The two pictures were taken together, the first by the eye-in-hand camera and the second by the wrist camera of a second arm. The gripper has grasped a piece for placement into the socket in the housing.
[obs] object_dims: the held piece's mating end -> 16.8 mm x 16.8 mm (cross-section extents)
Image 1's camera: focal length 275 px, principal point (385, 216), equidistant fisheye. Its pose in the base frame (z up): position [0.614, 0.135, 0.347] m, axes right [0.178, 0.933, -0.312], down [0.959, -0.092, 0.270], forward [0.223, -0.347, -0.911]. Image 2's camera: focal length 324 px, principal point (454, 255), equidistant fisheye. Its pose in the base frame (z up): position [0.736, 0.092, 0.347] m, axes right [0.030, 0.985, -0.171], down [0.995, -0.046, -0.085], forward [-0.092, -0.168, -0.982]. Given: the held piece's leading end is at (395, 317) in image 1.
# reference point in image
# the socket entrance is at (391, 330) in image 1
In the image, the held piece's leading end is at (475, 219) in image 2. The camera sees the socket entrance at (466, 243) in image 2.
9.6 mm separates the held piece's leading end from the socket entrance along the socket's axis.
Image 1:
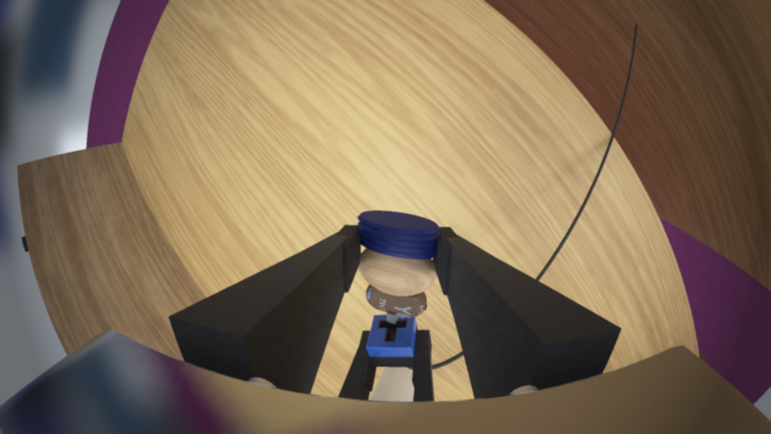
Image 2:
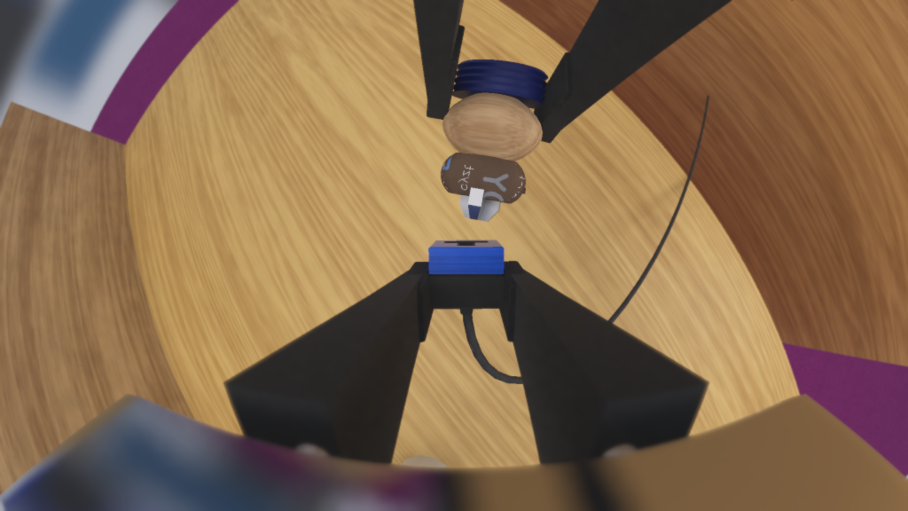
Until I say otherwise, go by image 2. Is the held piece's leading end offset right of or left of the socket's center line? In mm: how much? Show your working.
Tip at (475, 219), socket at (466, 243)
Gap along the axis ≈ 9.6 mm
Pushed straight in, it lands at (475, 242)
Its miss has a component of 9.3 px right
Scale that way ≈ 2.42 px/mm
Offset = 9.3 / 2.42 = 3.8 mm
=> 3.8 mm right
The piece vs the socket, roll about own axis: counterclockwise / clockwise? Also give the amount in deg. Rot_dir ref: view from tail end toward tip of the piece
11° clockwise
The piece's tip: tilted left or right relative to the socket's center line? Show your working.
Tip at (475, 219)
50 mm back along its center line: (495, 104)
If it were straight, that would be at (473, 102)
The difference has a component of 22.2 px right
At about 2.37 px/mm, that's 22.2 / 2.37 = 9.4 mm
Its tail end leans asin(9.4 / 50) = 11° that way, so its tip points left
=> Left
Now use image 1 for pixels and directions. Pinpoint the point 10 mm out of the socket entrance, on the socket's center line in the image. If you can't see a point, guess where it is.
(388, 319)
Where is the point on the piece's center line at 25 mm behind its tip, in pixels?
(396, 288)
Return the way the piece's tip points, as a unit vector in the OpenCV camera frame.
[0.00, 0.88, 0.47]
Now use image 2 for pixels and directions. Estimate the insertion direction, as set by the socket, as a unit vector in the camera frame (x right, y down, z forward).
[0.01, 0.99, 0.14]
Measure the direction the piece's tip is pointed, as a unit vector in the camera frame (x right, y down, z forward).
[-0.18, 0.97, 0.14]
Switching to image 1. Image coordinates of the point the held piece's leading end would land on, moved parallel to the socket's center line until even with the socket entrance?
(397, 327)
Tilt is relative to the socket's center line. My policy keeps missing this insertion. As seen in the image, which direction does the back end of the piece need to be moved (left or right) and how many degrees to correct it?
Left, 10 degrees
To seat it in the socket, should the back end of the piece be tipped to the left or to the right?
left
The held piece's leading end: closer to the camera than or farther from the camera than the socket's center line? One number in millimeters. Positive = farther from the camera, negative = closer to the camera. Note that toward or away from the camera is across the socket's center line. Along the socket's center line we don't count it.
0.7
